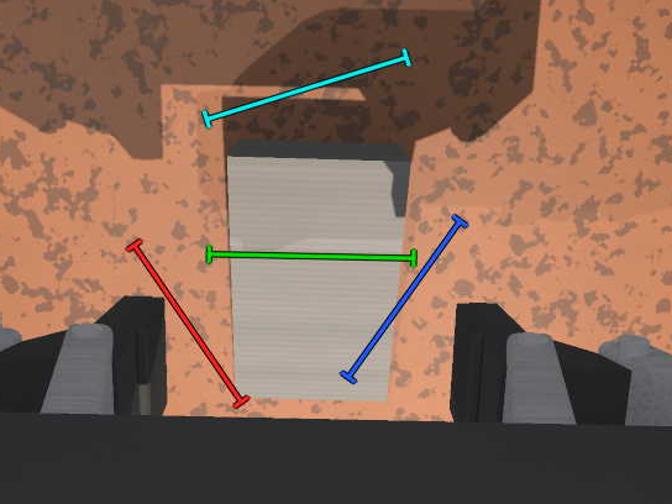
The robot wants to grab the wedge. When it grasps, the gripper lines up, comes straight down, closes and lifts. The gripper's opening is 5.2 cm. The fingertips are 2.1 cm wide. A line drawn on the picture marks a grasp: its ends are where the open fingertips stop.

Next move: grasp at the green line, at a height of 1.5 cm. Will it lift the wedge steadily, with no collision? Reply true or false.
true
